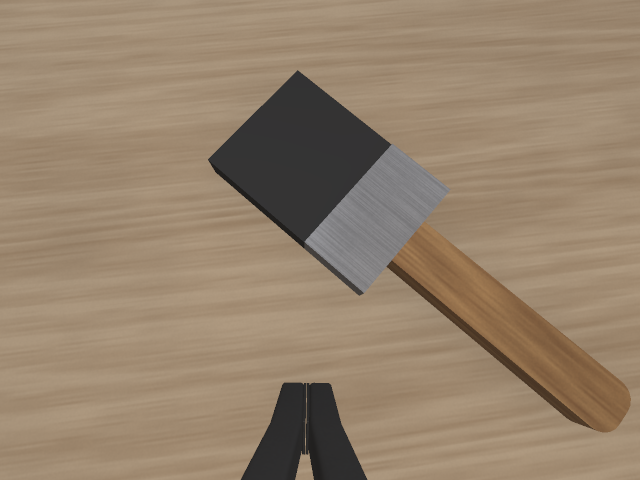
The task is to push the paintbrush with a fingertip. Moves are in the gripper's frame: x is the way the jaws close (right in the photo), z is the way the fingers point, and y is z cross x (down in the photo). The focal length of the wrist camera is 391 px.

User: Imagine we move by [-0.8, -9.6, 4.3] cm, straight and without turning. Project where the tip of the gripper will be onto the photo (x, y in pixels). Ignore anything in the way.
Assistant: [291, 106]

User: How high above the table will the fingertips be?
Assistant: 0.5 cm

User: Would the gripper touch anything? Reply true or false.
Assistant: true
